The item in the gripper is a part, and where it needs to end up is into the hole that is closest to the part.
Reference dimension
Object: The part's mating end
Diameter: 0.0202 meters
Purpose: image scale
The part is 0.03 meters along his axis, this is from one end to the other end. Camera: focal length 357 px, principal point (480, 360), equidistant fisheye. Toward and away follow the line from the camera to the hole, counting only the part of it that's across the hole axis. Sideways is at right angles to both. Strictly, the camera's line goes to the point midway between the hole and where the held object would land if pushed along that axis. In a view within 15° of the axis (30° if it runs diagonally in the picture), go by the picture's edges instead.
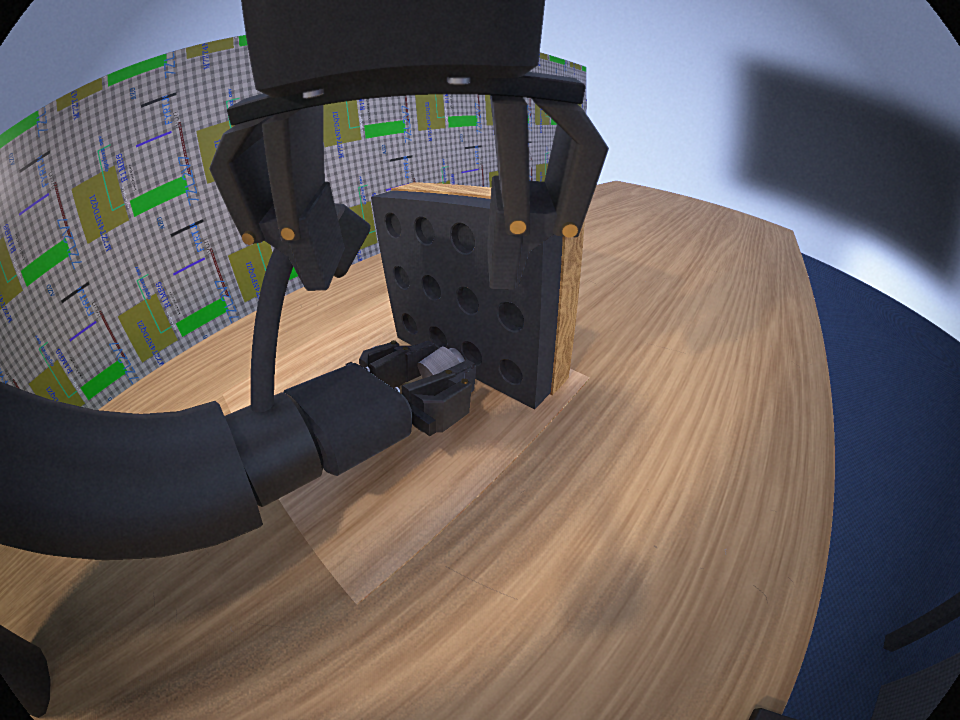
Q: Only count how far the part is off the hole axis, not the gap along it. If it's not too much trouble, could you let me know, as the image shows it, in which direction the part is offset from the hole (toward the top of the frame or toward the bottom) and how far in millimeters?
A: Toward the top of the frame, 3.4 mm
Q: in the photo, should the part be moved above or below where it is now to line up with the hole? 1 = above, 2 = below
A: 2
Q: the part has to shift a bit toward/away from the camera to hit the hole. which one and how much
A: away, 3.4 mm
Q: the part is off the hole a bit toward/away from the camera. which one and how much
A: toward, 3.4 mm
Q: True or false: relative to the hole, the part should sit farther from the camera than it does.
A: True
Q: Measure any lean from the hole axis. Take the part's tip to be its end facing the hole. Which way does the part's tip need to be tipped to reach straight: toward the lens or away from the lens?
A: Away from the lens, by 12°.
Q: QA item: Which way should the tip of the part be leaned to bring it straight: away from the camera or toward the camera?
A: The tip should be leaned 12° away from the camera.
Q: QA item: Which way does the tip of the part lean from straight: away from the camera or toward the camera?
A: The tip leans 12° toward the camera.
